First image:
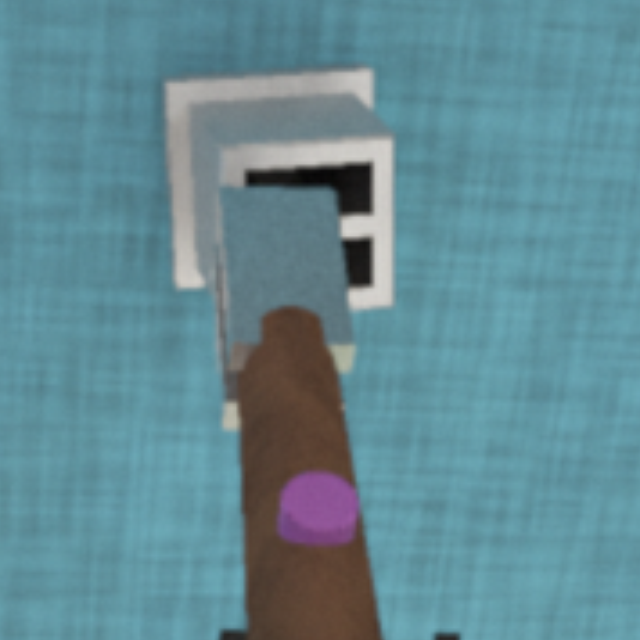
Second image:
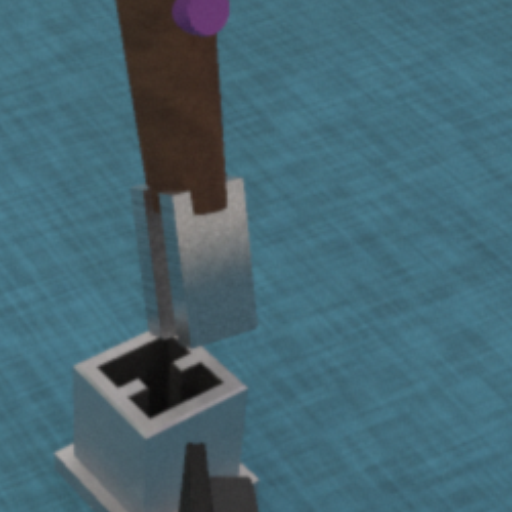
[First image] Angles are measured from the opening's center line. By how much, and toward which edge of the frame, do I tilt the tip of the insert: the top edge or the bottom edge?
25.1° toward the bottom edge
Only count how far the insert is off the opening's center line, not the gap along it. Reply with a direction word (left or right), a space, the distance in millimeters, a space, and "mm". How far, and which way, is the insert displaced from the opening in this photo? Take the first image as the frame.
left 5 mm
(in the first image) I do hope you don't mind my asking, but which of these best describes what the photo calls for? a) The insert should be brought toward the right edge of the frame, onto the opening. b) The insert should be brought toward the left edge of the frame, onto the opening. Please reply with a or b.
a
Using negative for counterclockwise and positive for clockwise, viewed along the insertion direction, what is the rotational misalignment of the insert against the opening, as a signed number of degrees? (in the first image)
+3.6°
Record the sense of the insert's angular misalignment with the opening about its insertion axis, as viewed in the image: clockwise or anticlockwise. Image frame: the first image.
clockwise
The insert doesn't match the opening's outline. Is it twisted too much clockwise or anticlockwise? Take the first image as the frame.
clockwise
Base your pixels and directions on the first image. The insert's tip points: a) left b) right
b
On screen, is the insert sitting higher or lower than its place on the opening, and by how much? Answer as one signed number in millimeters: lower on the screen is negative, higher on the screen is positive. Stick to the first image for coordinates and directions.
+2 mm
